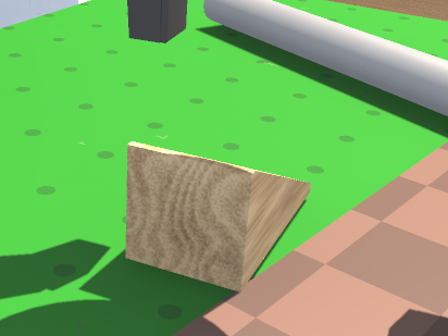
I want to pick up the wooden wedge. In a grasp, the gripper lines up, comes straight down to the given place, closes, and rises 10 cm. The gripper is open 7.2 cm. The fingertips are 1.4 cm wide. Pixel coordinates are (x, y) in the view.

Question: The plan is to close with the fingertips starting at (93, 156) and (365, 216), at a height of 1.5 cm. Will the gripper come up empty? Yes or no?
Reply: No
